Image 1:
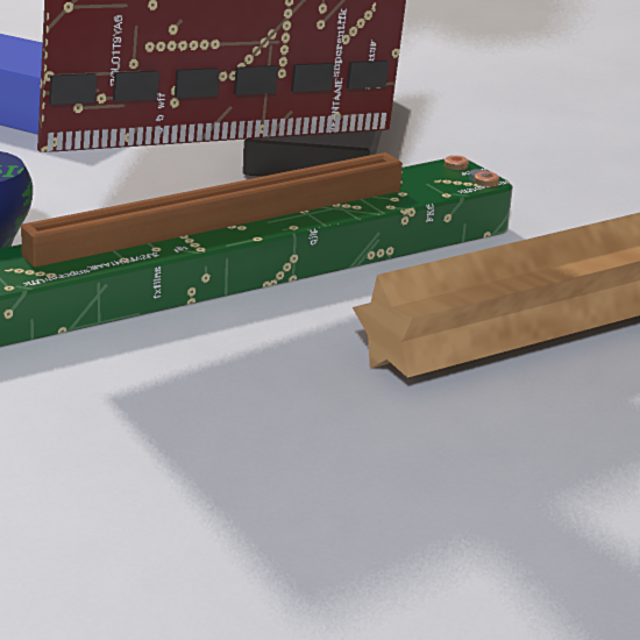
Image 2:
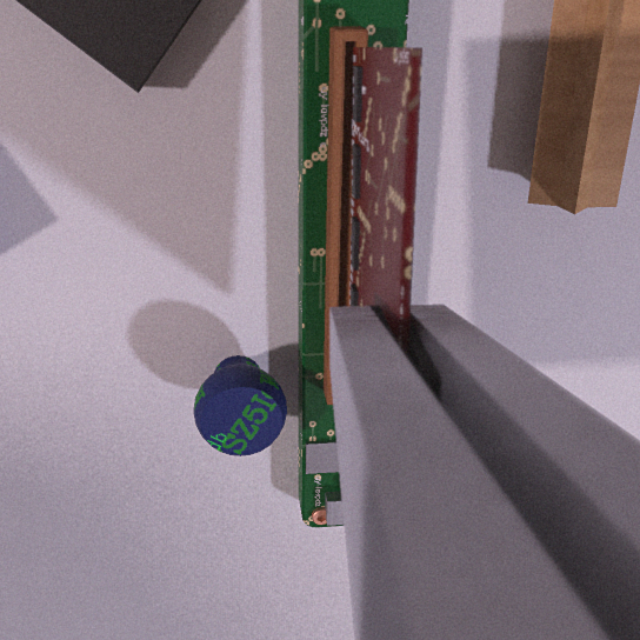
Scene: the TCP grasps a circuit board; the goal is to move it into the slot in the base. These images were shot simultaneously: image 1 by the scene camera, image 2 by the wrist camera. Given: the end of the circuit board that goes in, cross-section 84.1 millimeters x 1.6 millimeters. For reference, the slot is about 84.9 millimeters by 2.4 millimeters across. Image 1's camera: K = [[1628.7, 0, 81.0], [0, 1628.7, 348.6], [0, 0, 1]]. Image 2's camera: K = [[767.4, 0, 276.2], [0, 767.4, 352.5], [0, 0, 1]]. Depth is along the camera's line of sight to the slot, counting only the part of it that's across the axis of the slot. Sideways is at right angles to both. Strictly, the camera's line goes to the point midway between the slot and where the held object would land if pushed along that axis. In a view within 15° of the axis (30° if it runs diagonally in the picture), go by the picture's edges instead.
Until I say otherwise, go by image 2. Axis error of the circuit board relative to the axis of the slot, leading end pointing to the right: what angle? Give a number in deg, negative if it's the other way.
1

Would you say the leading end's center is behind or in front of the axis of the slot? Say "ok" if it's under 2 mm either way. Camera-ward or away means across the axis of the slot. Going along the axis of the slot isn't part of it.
ok

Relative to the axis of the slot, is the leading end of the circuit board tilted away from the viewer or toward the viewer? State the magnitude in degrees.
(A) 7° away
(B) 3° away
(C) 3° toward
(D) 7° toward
A

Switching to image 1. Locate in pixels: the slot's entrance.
[219, 191]

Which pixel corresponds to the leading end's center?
[221, 140]

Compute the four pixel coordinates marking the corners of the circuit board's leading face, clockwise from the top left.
[46, 150], [377, 128], [382, 130], [49, 152]

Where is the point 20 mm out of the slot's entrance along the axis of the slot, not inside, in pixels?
[221, 101]

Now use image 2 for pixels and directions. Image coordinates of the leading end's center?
[354, 256]

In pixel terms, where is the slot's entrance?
[345, 239]

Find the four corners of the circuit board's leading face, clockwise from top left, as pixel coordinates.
[353, 58], [361, 57], [354, 421], [348, 422]

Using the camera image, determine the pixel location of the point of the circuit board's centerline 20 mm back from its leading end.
[365, 282]

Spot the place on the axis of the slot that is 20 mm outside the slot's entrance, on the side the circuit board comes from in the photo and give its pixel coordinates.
[361, 272]

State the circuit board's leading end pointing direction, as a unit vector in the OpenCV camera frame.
[-0.02, -0.37, 0.93]

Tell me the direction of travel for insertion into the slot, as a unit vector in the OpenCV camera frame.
[-0.09, -0.47, 0.88]

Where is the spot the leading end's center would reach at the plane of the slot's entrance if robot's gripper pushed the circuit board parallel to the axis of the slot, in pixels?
[345, 238]

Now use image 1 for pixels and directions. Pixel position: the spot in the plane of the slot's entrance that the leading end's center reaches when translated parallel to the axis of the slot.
[220, 190]
